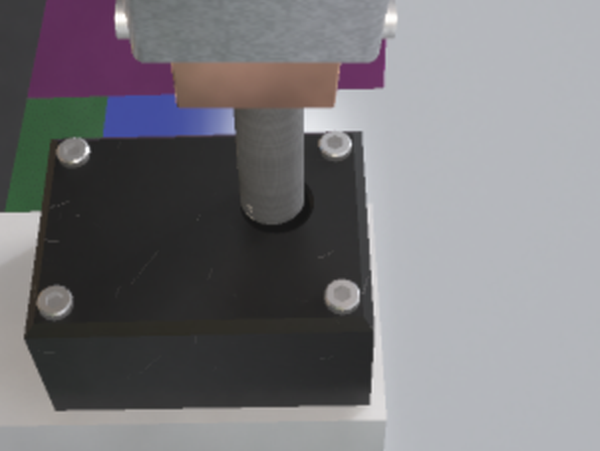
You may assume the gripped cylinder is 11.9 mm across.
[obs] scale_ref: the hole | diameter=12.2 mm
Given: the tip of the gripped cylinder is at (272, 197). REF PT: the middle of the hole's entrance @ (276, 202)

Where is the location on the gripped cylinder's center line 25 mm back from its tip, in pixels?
(268, 114)
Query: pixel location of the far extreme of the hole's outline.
(275, 175)
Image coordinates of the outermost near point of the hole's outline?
(278, 230)
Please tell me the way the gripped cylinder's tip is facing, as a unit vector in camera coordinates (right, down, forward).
[0.03, 0.62, 0.78]
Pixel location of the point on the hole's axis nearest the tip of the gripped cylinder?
(276, 197)
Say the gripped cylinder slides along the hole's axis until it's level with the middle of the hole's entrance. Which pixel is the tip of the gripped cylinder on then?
(272, 202)
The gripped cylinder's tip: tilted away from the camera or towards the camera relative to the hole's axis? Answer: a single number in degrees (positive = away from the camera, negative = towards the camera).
0
